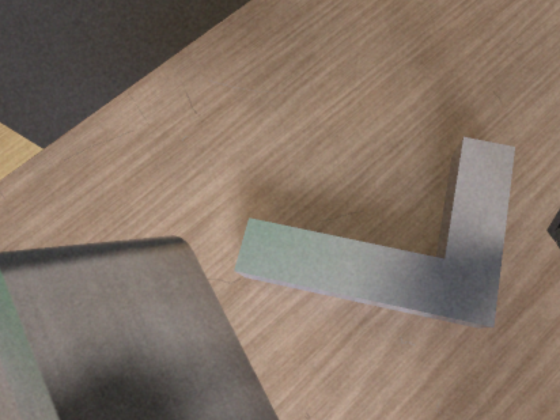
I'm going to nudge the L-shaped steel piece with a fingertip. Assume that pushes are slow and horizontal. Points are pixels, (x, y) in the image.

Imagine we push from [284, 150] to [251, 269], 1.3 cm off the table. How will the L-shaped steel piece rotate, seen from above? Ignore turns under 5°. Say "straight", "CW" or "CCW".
CCW
